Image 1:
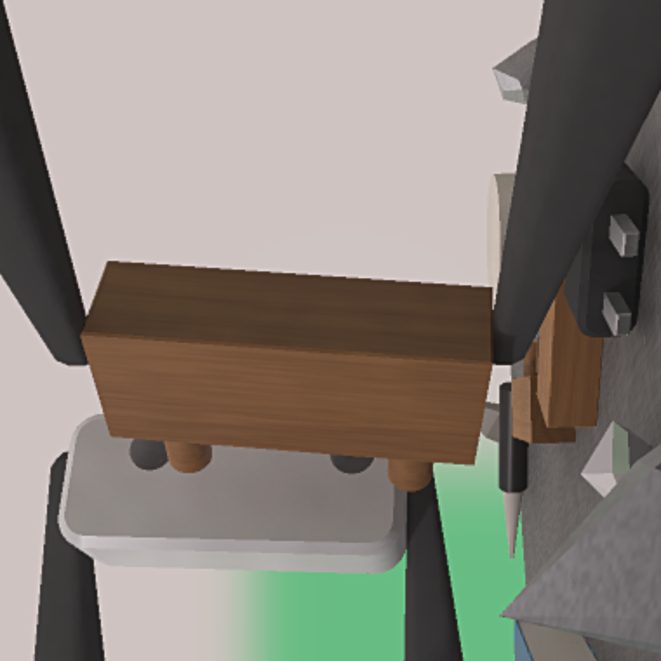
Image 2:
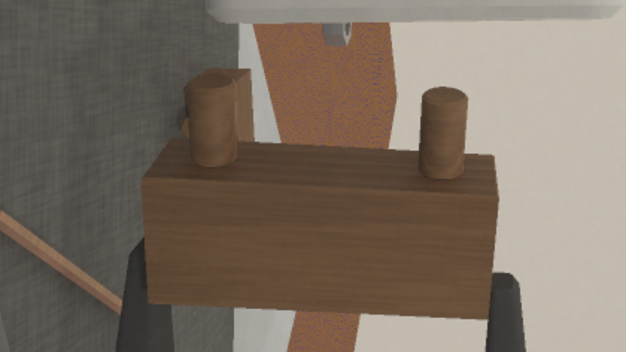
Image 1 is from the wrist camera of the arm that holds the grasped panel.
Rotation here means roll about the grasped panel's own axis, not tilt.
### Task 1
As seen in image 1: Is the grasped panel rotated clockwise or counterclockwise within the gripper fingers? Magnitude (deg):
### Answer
Clockwise, 6°
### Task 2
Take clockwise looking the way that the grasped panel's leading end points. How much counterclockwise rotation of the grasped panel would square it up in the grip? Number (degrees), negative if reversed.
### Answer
6
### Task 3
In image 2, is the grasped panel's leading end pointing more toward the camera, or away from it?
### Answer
Toward
